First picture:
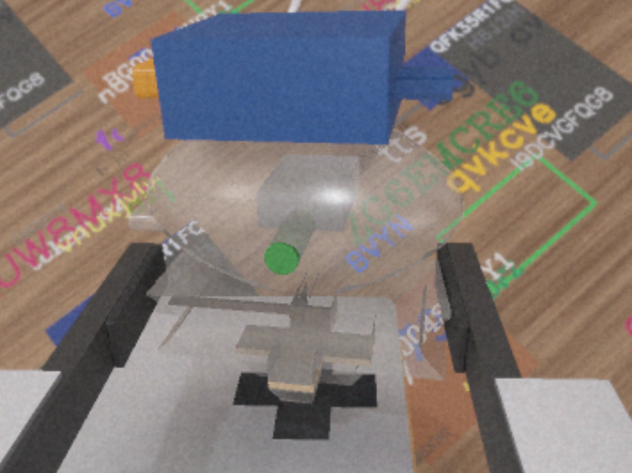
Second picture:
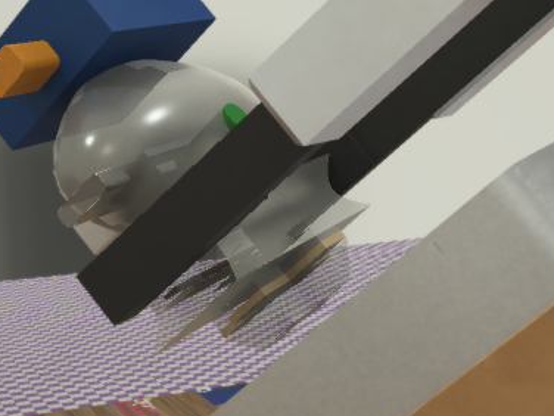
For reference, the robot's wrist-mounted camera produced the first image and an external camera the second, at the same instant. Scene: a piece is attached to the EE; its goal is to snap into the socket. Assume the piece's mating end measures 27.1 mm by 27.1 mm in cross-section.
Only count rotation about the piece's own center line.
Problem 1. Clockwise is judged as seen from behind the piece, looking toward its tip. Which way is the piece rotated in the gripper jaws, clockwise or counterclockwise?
clockwise

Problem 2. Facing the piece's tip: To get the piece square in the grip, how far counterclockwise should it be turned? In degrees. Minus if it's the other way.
-8.0

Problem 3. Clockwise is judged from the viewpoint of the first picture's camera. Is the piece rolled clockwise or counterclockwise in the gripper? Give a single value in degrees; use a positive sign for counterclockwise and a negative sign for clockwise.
-8.0
